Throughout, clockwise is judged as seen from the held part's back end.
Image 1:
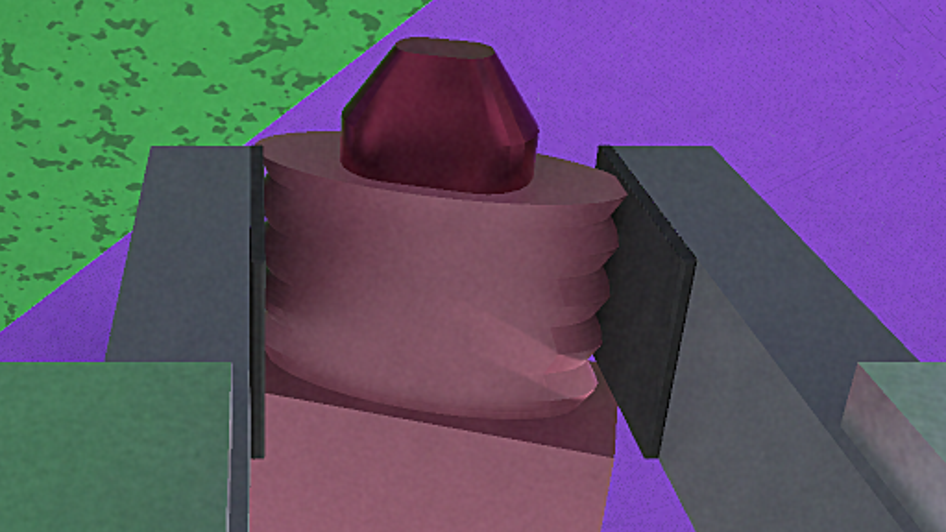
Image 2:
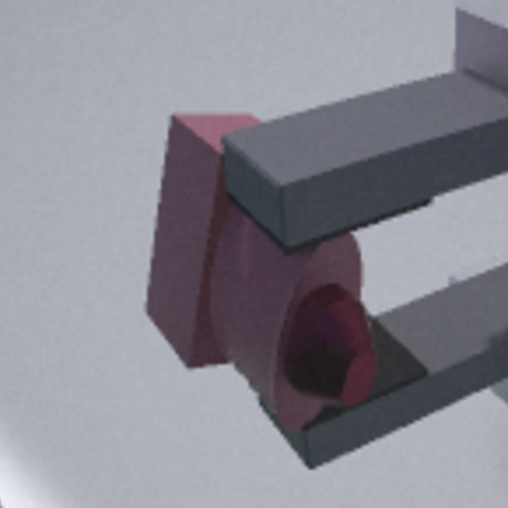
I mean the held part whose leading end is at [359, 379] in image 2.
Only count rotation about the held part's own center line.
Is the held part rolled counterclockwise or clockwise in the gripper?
counterclockwise
